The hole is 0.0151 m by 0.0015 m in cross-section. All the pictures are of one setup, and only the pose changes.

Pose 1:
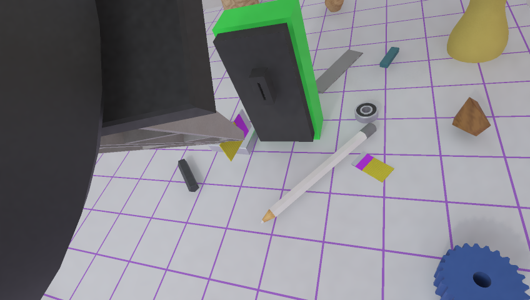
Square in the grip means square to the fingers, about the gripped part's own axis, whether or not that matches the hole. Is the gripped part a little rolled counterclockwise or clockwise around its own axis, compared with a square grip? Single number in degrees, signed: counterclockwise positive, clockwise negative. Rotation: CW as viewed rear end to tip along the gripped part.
+0.1

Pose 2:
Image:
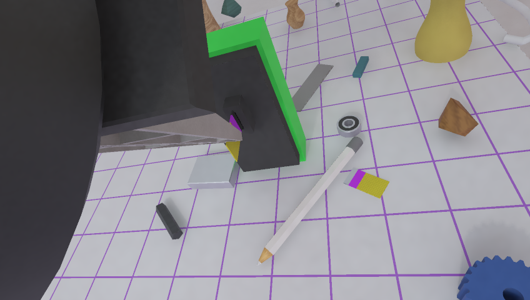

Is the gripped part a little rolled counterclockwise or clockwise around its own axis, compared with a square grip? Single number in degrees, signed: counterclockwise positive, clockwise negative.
0.0

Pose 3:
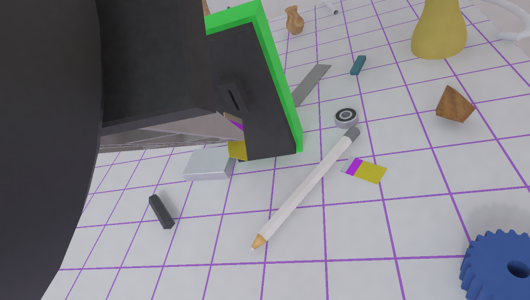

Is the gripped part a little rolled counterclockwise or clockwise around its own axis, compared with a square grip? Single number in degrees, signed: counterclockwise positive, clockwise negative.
+18.8

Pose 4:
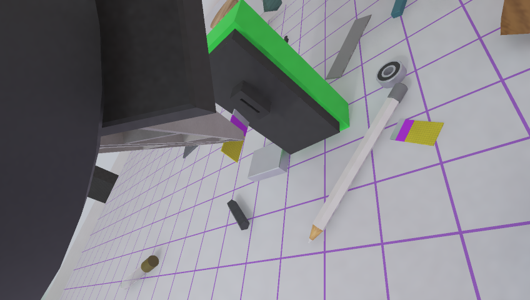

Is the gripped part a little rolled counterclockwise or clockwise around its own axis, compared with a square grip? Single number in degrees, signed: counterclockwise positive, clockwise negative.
+11.9

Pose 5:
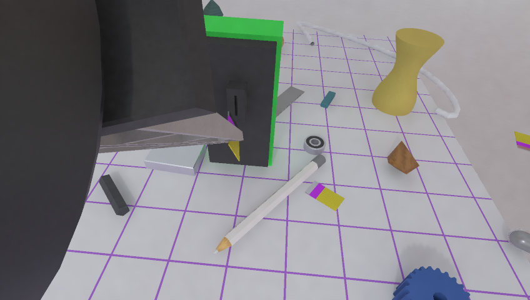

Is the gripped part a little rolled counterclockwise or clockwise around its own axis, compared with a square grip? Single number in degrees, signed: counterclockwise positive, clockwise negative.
-0.5

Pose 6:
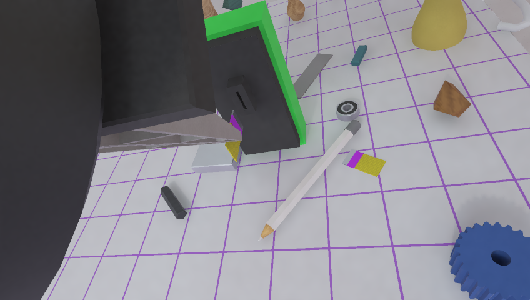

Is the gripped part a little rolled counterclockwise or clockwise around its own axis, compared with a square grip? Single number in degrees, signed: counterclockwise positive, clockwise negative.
0.0

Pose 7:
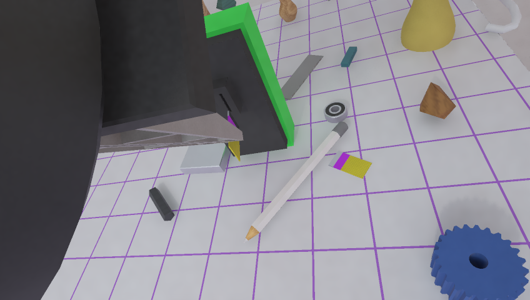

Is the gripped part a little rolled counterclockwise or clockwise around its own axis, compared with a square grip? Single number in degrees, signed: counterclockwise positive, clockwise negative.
-0.3

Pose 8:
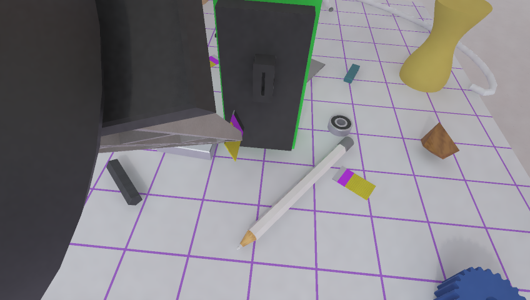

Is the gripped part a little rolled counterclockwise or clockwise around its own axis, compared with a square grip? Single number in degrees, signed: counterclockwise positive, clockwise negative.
0.0
